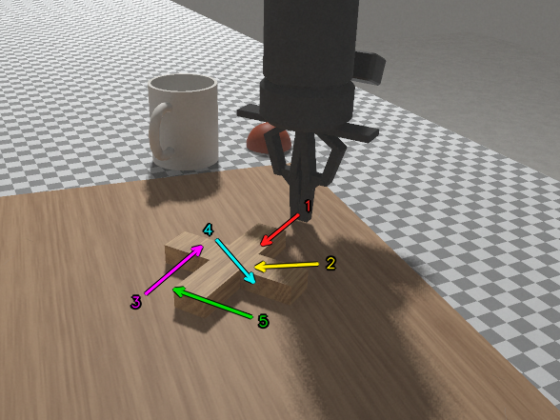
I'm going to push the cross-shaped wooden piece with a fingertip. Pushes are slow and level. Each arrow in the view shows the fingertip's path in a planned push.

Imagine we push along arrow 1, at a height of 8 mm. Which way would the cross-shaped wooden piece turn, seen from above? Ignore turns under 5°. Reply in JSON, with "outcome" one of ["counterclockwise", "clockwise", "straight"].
{"outcome": "straight"}
